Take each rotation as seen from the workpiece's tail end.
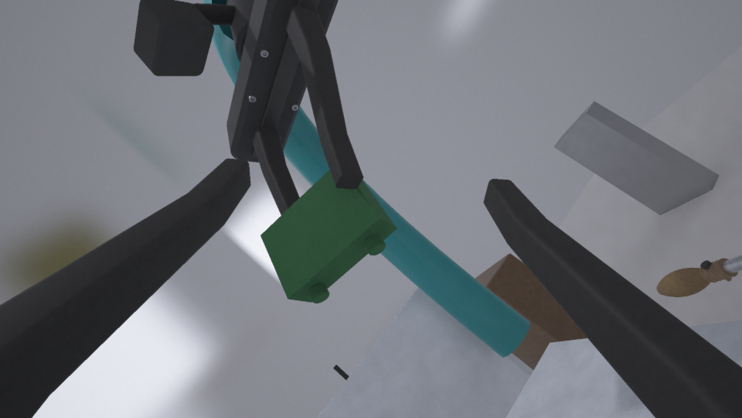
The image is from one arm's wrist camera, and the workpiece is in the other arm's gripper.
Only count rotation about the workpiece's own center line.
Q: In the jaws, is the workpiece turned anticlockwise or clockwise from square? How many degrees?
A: Anticlockwise, 30°
